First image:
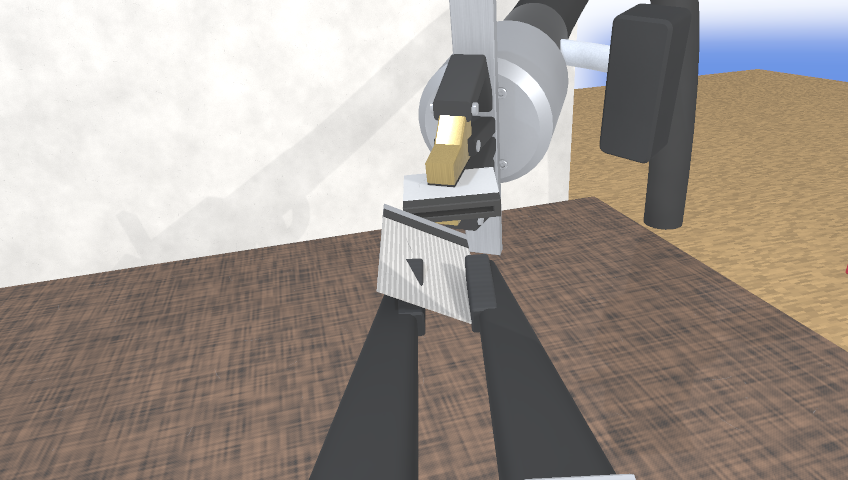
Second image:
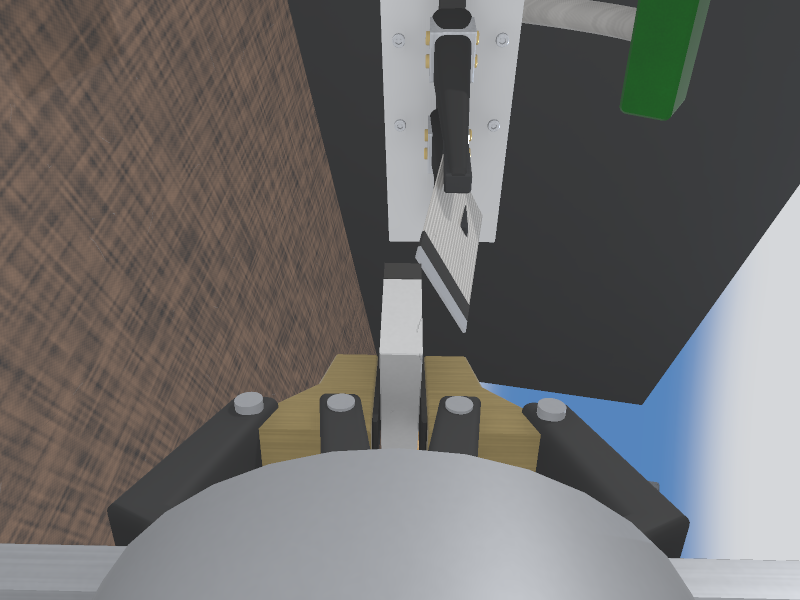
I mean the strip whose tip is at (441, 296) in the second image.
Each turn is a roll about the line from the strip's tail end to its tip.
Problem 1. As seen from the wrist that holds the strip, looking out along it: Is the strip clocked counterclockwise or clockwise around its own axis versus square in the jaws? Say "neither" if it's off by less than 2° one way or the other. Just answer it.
Clockwise

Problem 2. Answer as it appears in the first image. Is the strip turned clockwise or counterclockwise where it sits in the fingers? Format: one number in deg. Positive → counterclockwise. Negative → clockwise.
-27.4
